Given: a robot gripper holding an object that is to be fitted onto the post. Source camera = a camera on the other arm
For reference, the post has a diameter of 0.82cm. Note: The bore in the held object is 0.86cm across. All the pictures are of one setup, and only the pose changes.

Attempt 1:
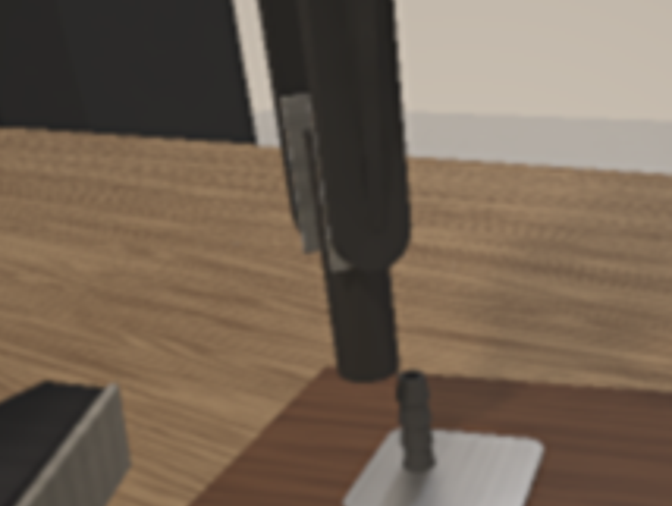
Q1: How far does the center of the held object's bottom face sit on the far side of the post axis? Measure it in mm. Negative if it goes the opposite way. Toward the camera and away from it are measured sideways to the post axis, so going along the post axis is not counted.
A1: -4
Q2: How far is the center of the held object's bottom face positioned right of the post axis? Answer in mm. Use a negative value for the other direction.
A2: -9
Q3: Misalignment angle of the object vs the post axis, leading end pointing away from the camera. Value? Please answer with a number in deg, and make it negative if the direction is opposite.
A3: 0
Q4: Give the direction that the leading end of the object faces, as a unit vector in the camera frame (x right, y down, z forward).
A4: [0.05, 0.88, 0.47]

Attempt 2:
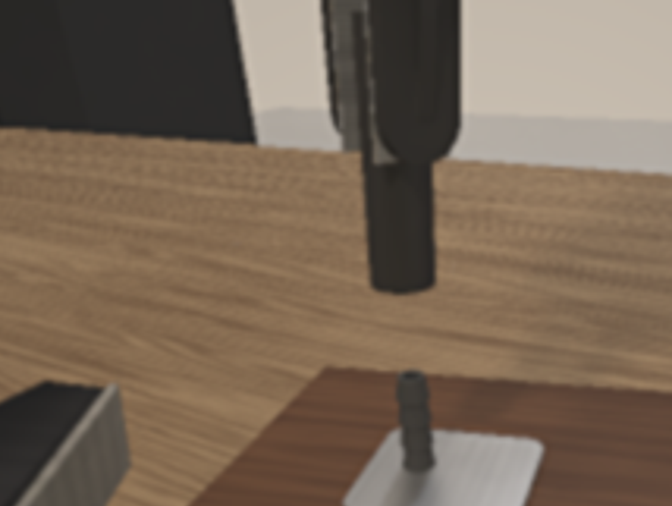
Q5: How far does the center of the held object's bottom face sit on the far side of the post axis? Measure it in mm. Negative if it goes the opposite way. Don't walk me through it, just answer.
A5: -5
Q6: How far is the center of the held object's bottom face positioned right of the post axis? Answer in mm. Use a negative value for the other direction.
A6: 0
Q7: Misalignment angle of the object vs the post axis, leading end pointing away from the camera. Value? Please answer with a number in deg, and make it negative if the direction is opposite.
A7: -1
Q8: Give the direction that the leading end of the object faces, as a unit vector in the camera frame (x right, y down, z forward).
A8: [0.01, 0.89, 0.45]

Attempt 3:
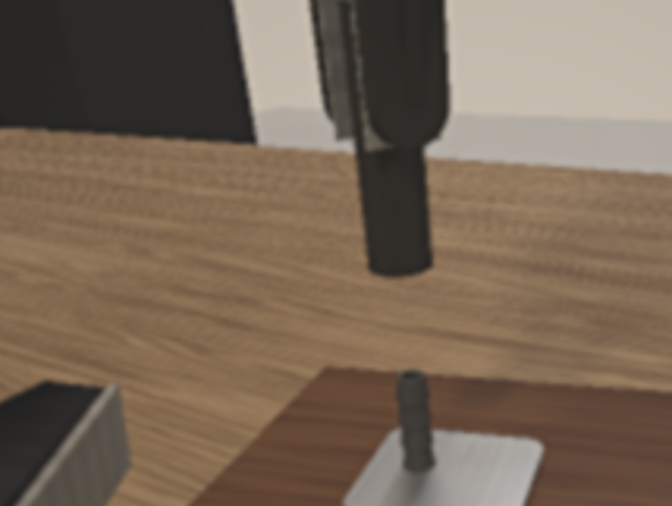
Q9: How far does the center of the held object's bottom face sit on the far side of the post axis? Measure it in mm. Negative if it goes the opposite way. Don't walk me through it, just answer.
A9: 0
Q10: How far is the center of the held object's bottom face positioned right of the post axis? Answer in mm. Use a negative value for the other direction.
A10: 0
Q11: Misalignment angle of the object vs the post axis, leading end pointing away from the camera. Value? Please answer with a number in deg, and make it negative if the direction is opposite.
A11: 0
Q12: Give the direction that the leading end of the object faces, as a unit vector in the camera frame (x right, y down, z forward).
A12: [0.05, 0.88, 0.47]

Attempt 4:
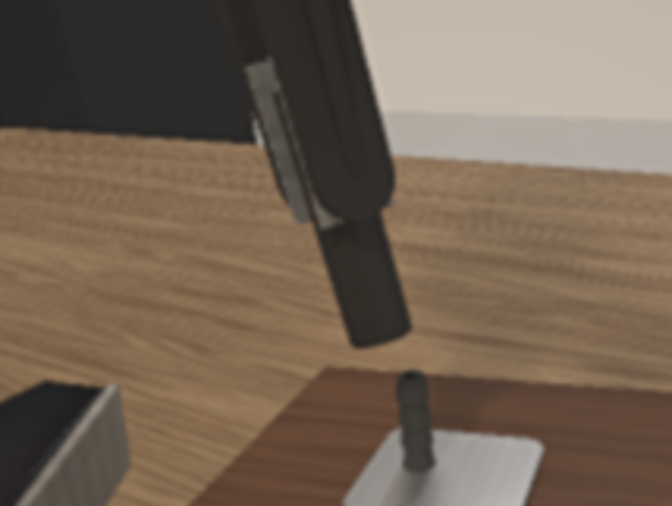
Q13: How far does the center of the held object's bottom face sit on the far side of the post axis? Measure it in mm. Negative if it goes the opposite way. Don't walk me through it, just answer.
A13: -7
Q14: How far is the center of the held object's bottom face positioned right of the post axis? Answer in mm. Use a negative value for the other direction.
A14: -6
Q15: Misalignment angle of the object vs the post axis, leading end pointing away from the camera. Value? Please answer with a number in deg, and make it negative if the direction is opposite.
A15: -6
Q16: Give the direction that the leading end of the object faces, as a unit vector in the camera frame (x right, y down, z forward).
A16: [0.23, 0.89, 0.39]
